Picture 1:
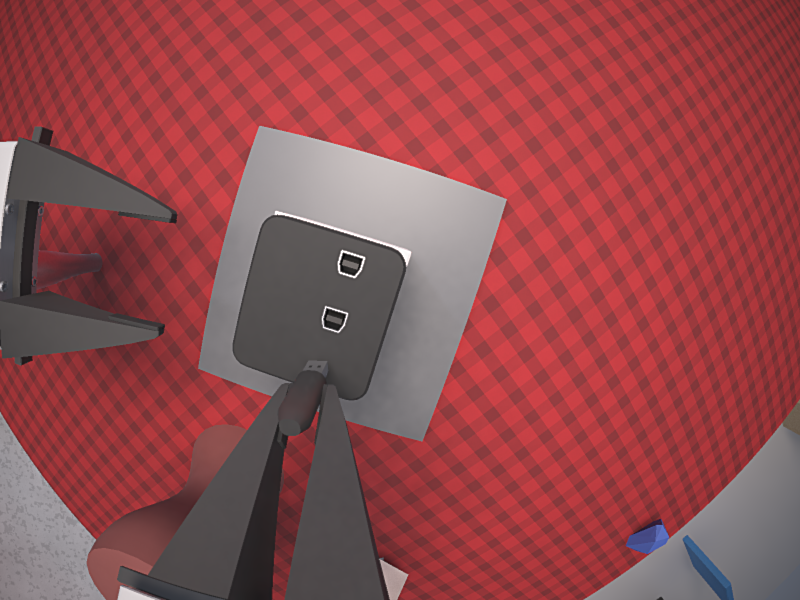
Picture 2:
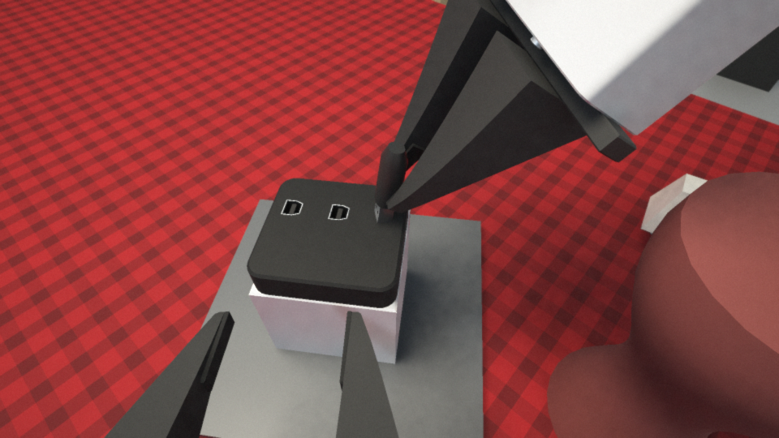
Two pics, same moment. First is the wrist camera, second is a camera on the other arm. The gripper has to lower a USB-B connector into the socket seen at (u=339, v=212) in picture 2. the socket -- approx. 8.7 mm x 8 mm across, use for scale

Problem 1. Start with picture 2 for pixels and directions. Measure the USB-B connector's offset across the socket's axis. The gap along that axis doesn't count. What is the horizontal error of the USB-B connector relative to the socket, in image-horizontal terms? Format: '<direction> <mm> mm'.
right 21 mm
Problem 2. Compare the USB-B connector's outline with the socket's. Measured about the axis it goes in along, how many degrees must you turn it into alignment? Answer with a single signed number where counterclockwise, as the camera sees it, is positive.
-19 degrees
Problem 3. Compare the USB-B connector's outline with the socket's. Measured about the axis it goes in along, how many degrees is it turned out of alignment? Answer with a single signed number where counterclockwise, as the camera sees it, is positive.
+19 degrees
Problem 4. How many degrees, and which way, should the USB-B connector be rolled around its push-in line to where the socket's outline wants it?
19° clockwise.
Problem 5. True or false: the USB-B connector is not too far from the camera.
True
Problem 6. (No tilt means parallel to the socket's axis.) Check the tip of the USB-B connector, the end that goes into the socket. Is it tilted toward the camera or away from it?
Away from it
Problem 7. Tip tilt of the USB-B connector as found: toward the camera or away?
As found, the tip is tilted 2° away from the camera.
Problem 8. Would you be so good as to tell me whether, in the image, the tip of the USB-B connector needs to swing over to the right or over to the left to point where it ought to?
It needs to swing 8° over to the right.
